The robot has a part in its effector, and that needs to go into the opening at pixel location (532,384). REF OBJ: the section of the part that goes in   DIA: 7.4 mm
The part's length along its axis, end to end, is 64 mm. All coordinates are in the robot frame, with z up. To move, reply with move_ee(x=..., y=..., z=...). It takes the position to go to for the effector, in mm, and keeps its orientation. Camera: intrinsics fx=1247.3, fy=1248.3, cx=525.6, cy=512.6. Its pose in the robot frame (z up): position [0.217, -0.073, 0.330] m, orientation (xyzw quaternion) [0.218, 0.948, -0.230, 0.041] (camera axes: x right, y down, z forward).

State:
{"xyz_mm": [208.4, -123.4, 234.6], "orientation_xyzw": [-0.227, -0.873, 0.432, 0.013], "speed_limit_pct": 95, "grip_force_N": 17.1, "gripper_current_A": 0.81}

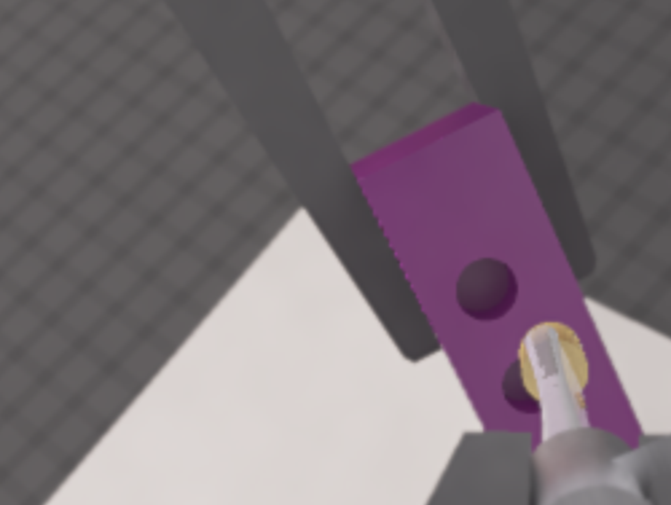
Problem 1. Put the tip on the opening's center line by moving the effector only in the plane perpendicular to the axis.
move_ee(x=210.3, y=-117.3, z=227.3)
